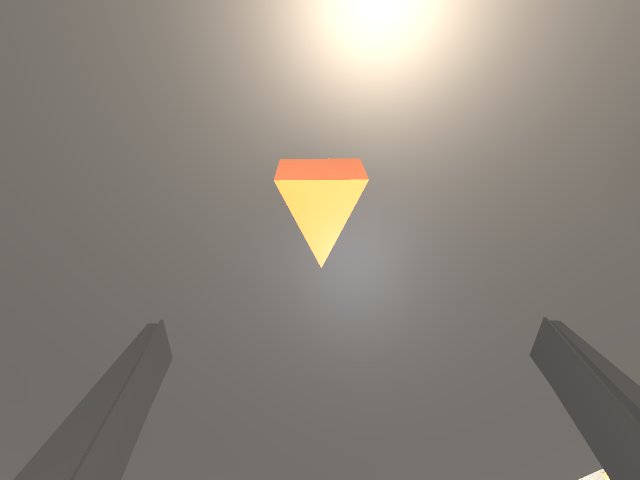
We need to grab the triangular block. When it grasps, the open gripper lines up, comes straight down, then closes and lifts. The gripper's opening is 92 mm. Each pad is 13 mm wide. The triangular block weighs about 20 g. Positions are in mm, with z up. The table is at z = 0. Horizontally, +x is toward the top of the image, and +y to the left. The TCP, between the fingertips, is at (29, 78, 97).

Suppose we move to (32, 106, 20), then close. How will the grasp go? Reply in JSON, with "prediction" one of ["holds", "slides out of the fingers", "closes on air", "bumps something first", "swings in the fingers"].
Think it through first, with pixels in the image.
Open fingertips: (165, 207) and (380, 207)
Their height above the table: 20 mm
Way in: clear.
The fingers overlap it by 10 mm from their tips.
Width at the pads: 30 mm
Once gripped, the pads press on it about 25° from head-on.
Weight: about 20 g
Center of mass: (320, 198), 2 mm horizontally from the middle of where it's gripped
The pads can hold that.
Answer: {"prediction": "holds"}

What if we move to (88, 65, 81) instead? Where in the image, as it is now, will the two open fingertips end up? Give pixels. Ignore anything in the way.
(204, 72) and (638, 74)
